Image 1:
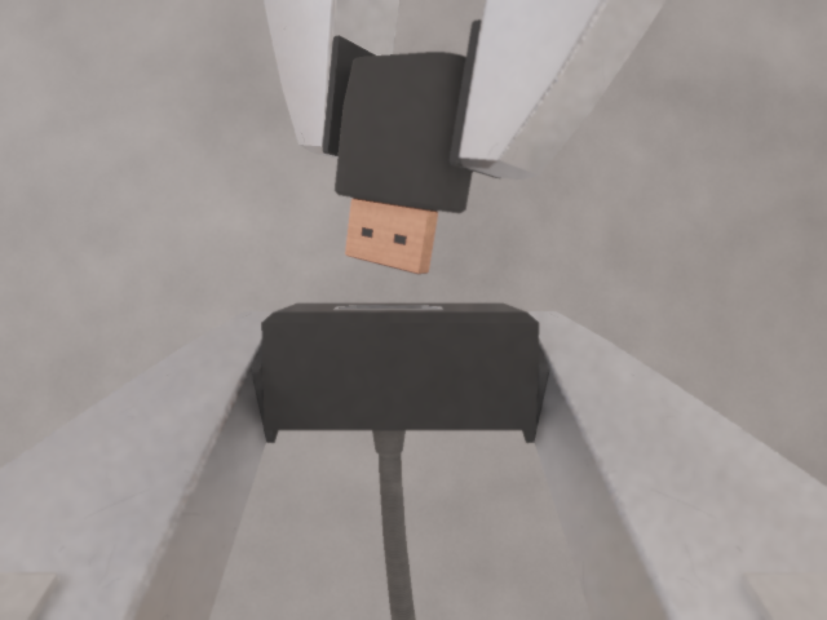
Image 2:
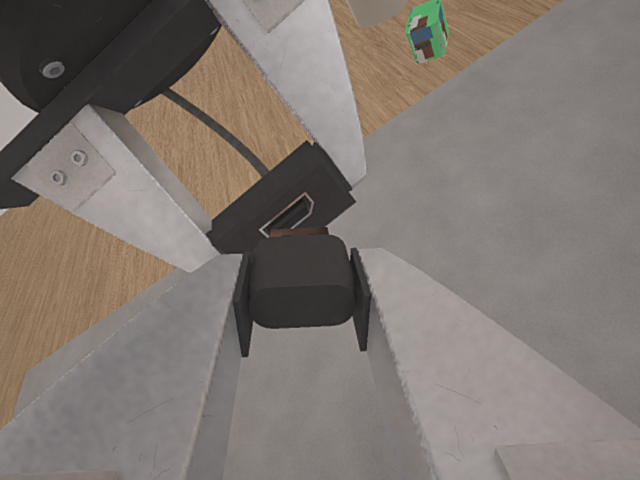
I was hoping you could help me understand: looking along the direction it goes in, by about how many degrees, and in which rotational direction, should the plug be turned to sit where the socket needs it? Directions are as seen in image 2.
35.8° counterclockwise
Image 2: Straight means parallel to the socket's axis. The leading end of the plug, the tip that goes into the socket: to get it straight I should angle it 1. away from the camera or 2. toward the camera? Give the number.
2
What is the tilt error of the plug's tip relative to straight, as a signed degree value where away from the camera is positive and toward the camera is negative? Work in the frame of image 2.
+5.1°
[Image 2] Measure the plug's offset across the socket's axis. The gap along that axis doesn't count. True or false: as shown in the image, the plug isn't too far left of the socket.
True
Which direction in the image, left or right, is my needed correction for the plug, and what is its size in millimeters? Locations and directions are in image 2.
Left, 0.7 mm
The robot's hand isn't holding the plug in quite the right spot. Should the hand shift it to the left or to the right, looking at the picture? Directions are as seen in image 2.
It should shift it to the left.
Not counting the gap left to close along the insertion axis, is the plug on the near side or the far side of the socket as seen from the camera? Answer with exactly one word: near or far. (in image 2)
far
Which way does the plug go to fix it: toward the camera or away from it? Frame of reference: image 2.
Toward the camera, 2.2 mm.
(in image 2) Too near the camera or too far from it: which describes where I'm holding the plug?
Too far from it.
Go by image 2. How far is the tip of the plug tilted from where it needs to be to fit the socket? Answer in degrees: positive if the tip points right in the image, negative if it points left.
+10.2°
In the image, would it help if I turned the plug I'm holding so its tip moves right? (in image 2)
No
